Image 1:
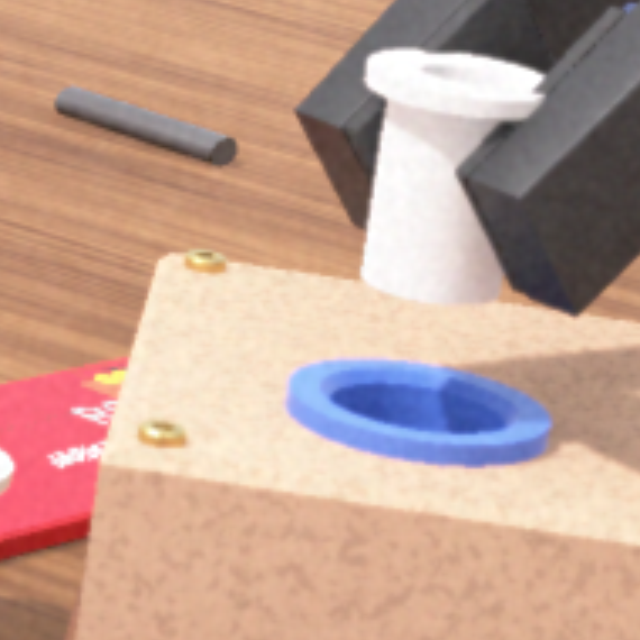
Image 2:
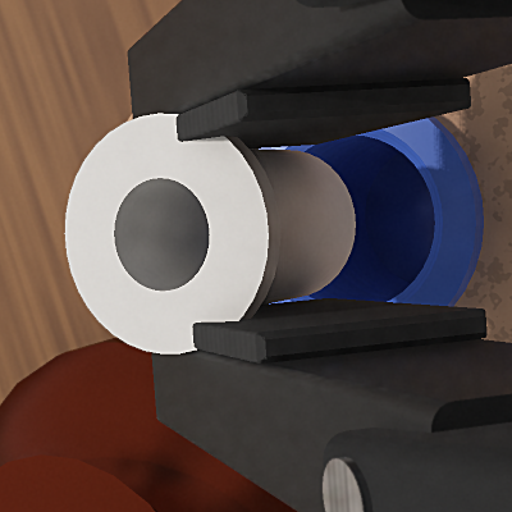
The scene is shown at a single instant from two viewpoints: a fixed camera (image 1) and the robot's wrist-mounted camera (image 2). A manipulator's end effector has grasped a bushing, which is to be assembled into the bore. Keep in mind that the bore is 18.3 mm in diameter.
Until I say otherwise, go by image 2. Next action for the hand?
It's lined up and straight, so push it straight in.
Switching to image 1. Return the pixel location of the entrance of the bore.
[419, 400]
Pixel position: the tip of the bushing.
[430, 284]
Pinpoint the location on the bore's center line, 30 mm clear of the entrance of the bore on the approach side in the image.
[462, 118]
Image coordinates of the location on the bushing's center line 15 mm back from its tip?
[452, 142]
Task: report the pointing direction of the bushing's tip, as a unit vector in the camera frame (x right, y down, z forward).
[-0.13, 0.97, 0.20]
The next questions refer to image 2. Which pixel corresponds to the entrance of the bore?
[344, 223]
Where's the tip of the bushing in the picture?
[285, 224]
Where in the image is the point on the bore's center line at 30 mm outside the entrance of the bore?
[195, 236]
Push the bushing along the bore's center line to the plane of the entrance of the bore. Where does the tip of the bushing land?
[339, 220]
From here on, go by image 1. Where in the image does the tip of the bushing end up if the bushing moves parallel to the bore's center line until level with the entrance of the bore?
[413, 399]
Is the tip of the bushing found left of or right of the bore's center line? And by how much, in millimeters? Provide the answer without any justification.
0.7 mm left
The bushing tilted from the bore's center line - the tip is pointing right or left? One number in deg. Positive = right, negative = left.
0
